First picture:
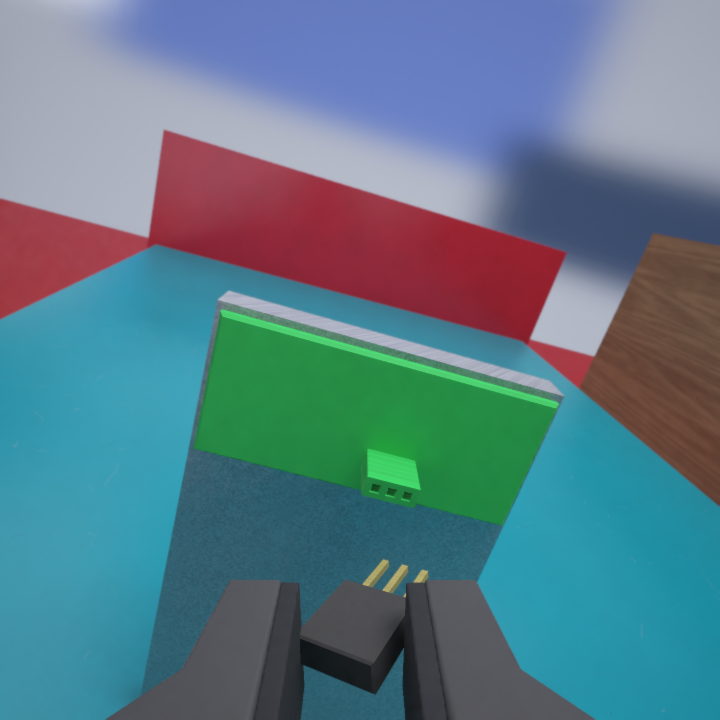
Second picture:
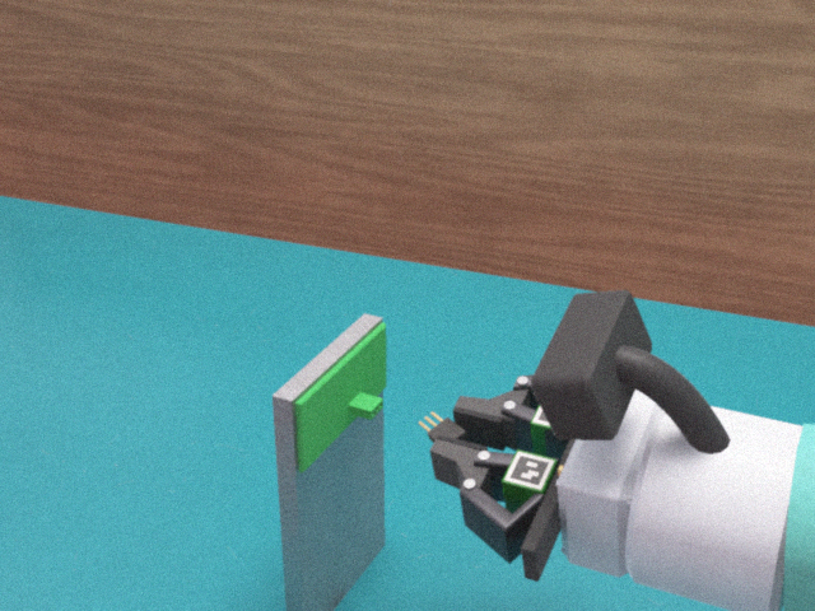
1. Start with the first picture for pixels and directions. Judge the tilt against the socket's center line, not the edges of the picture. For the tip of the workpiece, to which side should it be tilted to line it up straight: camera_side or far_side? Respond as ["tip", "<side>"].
["tip", "camera_side"]

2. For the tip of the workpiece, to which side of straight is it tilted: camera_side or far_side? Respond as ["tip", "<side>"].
["tip", "far_side"]

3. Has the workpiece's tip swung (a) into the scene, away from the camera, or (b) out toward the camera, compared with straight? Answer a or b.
a

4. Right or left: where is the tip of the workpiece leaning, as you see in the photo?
right

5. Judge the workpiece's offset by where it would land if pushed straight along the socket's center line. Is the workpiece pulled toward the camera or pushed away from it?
pulled

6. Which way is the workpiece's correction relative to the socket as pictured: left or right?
Left

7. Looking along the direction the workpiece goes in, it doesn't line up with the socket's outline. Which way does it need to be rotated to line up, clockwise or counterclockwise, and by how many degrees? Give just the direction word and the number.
clockwise 22

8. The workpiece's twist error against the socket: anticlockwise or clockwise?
The twist error is anticlockwise.

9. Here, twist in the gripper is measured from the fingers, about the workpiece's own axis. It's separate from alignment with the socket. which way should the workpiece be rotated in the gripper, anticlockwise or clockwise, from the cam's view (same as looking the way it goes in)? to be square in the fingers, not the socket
clockwise

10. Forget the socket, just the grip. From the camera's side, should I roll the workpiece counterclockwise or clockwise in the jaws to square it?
clockwise

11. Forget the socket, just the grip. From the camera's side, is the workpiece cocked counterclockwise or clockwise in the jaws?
counterclockwise
